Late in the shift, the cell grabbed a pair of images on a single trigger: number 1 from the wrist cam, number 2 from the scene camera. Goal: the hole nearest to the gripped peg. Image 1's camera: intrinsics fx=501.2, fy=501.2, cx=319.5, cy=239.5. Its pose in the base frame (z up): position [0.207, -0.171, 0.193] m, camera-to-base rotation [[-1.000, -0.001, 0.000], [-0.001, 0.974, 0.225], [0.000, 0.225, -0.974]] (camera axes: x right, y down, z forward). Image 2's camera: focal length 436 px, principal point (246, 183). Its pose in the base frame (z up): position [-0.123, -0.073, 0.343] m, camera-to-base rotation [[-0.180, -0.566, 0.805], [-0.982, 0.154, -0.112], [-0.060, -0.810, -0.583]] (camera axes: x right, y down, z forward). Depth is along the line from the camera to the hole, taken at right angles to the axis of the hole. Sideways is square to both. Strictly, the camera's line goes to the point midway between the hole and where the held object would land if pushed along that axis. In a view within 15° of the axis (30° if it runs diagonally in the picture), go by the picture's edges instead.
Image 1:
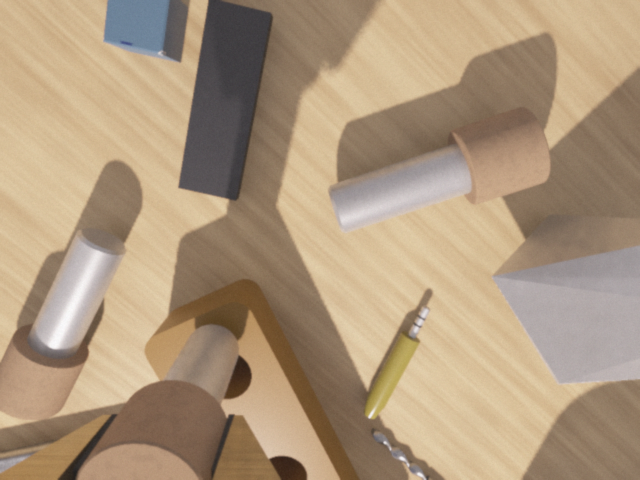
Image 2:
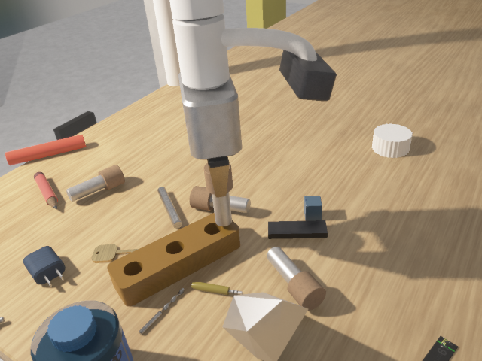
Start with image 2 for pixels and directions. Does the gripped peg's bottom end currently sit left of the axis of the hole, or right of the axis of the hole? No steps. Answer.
Right
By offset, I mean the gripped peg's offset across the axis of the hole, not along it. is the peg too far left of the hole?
no
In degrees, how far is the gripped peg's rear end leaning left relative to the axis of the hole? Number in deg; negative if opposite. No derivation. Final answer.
0
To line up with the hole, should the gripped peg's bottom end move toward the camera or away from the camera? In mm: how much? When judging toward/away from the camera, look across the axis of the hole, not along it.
Toward, 3.2 mm
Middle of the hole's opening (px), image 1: (225, 375)
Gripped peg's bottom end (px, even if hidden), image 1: (213, 347)
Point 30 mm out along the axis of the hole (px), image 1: (206, 423)
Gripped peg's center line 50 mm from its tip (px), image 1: (172, 434)
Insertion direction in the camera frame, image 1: [0.00, -0.22, 0.97]
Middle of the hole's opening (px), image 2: (212, 228)
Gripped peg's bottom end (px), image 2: (223, 221)
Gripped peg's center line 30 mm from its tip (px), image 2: (221, 200)
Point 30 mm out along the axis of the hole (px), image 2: (209, 207)
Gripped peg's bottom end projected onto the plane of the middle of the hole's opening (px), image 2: (224, 225)
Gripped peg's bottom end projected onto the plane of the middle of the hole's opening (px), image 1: (216, 341)
